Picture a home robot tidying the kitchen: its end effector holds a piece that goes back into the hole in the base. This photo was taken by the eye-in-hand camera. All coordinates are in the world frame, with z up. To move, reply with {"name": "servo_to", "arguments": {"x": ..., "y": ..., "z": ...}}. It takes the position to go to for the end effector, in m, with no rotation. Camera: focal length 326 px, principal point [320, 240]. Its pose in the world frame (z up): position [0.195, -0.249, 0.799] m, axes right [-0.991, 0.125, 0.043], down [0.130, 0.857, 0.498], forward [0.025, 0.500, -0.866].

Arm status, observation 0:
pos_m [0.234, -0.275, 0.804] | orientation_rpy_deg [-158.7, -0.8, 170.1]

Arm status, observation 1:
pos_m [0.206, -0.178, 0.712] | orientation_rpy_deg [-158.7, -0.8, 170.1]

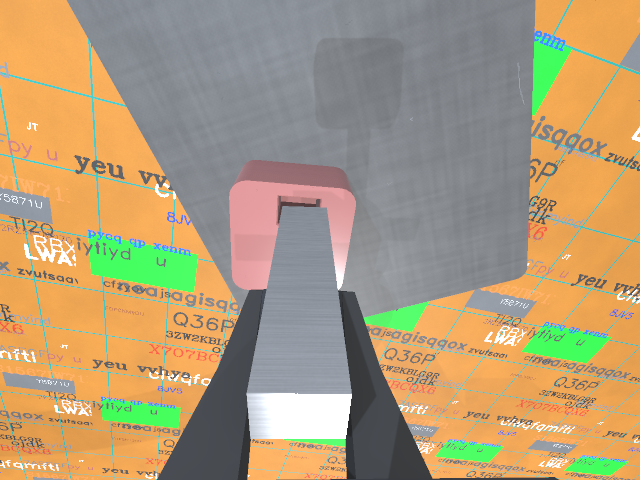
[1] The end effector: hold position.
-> {"name": "servo_to", "arguments": {"x": 0.206, "y": -0.178, "z": 0.712}}

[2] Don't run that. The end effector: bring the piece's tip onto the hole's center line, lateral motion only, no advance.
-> {"name": "servo_to", "arguments": {"x": 0.211, "y": -0.168, "z": 0.712}}
